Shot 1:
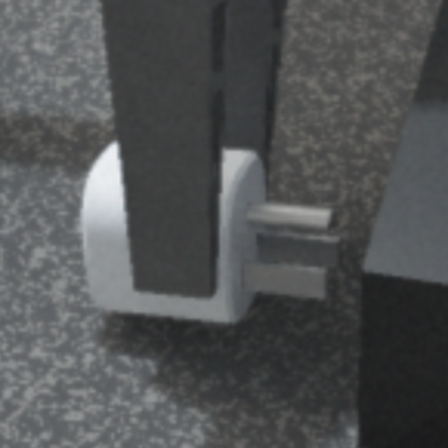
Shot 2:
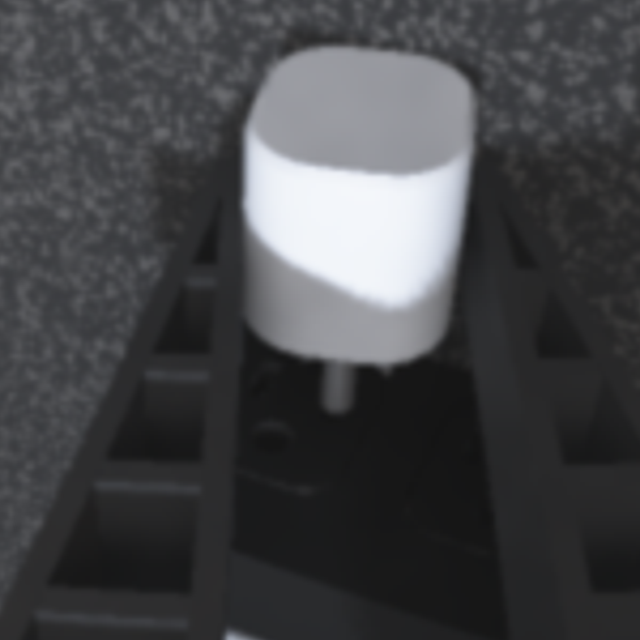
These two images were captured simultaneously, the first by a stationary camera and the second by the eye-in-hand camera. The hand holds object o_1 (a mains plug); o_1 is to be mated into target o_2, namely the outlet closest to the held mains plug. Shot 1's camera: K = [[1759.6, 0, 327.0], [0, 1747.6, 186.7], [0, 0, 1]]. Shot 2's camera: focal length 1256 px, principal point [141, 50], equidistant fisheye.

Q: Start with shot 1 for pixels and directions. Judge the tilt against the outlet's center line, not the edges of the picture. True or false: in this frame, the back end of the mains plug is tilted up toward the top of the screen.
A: False
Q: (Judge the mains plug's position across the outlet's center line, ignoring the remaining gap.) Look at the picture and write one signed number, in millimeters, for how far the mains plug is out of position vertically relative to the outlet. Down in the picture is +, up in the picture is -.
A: -6.4 mm
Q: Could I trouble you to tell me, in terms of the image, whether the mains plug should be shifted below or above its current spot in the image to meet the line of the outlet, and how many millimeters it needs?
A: Below, 6.4 mm
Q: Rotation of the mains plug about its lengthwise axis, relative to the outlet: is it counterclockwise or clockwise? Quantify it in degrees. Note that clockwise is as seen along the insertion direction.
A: 13° counterclockwise
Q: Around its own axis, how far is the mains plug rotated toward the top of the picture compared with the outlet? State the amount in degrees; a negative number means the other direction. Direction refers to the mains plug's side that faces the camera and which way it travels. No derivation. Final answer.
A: 13
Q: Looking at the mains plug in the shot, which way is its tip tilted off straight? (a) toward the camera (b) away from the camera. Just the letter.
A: a
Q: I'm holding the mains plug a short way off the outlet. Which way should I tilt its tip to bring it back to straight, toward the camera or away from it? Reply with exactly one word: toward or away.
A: away
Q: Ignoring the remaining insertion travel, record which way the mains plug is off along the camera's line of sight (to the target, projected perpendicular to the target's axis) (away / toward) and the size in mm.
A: Away, 6.7 mm
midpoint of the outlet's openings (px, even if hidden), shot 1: [383, 286]
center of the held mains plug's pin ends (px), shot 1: [333, 246]
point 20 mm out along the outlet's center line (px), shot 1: [285, 270]
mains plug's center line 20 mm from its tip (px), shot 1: [238, 236]
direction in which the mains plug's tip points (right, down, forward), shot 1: [0.97, 0.09, -0.20]
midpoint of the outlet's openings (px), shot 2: [286, 411]
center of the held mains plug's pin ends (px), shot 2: [342, 377]
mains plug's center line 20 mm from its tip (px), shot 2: [352, 275]
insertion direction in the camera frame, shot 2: [0.07, 0.84, 0.54]
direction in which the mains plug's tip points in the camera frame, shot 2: [0.03, 0.88, 0.48]
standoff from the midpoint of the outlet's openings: 12.2 mm
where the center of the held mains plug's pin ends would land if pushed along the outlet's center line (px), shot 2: [339, 428]
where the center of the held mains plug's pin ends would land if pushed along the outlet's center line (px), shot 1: [392, 255]
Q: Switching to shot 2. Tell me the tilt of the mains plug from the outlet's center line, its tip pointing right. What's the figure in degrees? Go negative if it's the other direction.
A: -2
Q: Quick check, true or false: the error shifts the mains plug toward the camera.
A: True
